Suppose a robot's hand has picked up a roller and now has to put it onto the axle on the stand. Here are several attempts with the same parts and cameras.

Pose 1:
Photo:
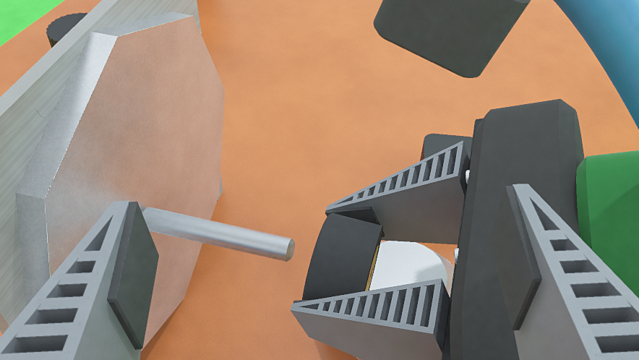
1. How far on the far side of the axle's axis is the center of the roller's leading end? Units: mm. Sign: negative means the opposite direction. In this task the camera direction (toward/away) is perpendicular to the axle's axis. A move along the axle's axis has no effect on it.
3.4
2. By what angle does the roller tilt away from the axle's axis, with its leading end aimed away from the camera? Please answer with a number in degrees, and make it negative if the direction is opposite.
-1
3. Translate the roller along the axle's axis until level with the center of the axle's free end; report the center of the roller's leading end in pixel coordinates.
(292, 260)
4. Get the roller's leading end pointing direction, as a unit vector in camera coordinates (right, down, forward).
[-0.96, -0.24, 0.12]
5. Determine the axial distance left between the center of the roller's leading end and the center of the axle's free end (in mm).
9.7 mm

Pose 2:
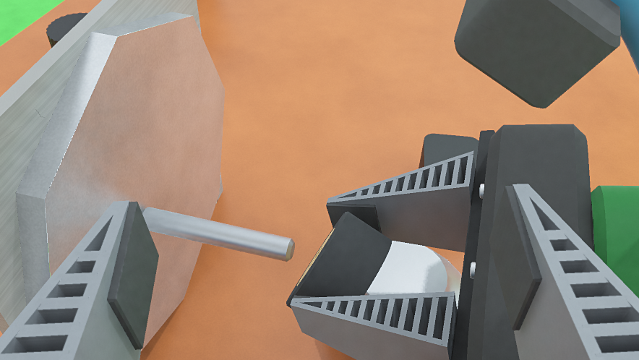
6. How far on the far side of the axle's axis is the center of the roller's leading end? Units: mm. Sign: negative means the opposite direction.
2.3
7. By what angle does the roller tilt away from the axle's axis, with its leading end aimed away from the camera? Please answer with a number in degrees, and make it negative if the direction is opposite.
-11
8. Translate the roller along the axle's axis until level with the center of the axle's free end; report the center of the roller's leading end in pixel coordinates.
(293, 251)
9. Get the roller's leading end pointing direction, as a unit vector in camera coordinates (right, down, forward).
[-0.84, -0.55, -0.01]
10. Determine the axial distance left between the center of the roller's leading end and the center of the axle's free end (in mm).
8.7 mm

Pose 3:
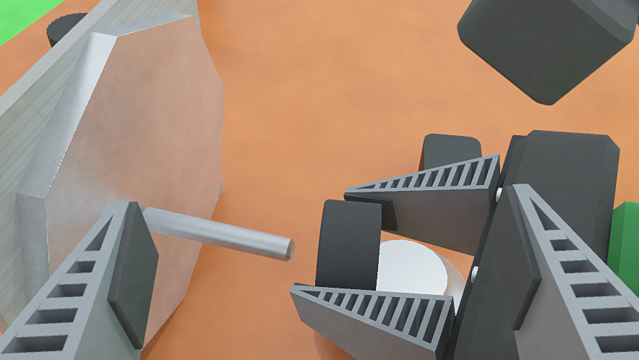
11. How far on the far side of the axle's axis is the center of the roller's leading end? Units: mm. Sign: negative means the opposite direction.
-4.1
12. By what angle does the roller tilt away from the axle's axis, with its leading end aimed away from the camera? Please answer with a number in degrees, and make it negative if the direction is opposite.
-6
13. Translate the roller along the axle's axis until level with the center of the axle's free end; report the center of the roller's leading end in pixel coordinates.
(290, 249)
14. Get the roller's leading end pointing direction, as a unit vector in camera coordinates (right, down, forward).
[-1.00, -0.09, 0.02]
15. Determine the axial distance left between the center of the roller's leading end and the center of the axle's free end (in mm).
11.1 mm

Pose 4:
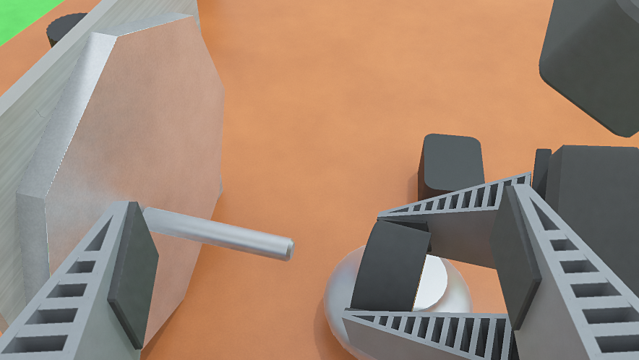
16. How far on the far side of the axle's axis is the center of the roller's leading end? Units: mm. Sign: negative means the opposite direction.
2.1
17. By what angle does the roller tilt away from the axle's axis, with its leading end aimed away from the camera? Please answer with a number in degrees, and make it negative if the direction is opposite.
2
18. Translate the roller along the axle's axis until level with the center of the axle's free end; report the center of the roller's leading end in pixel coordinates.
(292, 257)
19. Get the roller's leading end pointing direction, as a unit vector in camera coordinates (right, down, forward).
[-0.96, -0.24, 0.17]
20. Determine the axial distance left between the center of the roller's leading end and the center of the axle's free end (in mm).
27.6 mm

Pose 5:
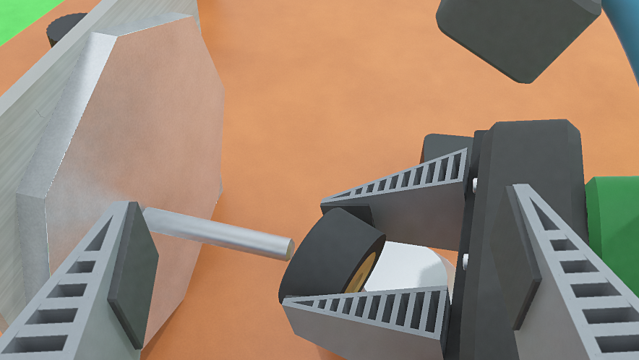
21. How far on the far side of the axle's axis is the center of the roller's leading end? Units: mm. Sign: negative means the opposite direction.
0.1
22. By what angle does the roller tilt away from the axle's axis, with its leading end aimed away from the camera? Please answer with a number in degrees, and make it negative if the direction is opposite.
5
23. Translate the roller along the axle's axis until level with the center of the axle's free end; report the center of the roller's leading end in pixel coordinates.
(292, 251)
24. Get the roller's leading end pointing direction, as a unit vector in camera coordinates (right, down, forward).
[-0.84, -0.49, 0.25]
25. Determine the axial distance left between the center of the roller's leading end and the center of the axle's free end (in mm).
6.8 mm

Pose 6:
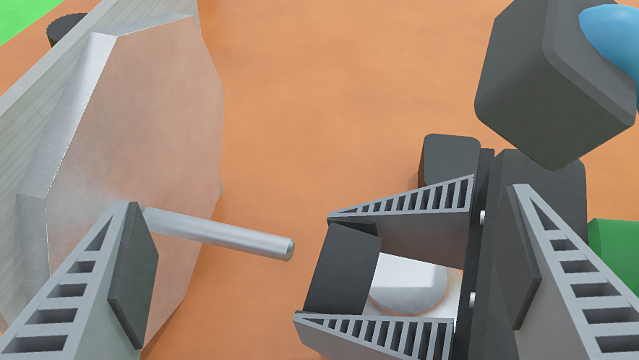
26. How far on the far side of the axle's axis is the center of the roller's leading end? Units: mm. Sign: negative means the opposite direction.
7.6
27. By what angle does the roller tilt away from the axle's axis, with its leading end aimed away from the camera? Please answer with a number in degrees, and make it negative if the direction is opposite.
-8
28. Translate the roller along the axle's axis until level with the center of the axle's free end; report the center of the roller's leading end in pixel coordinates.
(292, 268)
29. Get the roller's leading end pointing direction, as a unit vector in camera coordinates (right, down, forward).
[-0.95, -0.30, 0.01]
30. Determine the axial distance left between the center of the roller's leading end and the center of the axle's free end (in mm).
8.8 mm

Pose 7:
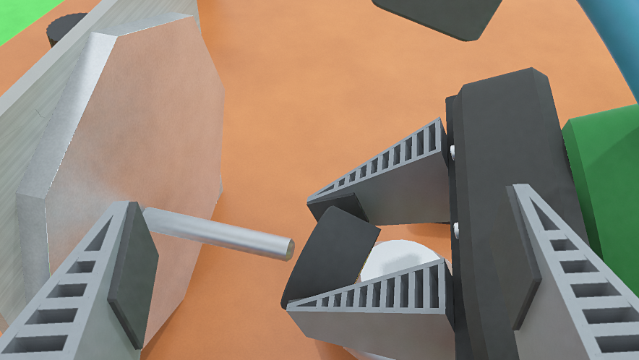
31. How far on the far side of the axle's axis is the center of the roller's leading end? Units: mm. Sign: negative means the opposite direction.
-2.7
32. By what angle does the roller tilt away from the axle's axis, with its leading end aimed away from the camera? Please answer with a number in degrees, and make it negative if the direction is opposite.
-3
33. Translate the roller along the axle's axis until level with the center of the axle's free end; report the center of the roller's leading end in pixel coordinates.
(290, 252)
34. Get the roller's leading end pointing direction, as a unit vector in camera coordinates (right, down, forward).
[-0.89, -0.44, 0.10]
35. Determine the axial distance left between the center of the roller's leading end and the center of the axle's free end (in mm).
6.0 mm
